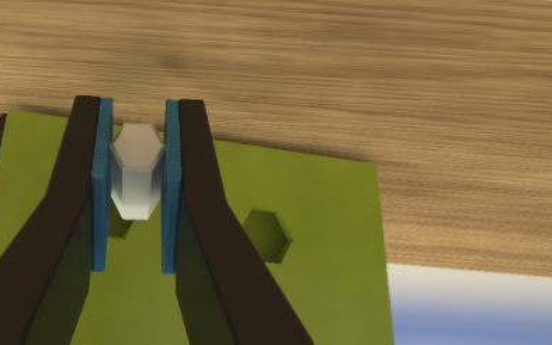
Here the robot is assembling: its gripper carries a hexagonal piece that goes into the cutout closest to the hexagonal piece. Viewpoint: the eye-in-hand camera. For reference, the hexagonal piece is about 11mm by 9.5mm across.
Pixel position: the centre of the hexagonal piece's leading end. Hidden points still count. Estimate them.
(135,198)
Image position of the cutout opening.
(115,215)
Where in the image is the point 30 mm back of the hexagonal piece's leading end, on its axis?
(137,146)
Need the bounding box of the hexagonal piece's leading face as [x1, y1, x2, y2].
[116, 181, 155, 217]
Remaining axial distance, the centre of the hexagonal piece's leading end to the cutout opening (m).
Unclear when looking along the axis: about 0.0140 to 0.0320 m. A side view would help.
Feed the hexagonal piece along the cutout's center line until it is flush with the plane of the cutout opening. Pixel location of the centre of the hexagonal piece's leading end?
(115,215)
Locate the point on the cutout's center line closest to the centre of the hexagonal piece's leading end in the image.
(136,199)
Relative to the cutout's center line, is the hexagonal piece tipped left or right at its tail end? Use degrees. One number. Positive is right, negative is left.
-11
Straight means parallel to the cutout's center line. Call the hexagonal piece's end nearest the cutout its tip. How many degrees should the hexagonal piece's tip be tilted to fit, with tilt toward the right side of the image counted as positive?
-11°
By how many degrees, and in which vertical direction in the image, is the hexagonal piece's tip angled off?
9° down
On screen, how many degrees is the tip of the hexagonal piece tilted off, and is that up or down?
9°, down
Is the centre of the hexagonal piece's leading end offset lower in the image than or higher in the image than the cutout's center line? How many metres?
0.0000 m
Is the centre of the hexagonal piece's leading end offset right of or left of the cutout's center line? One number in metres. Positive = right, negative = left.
-0.0001
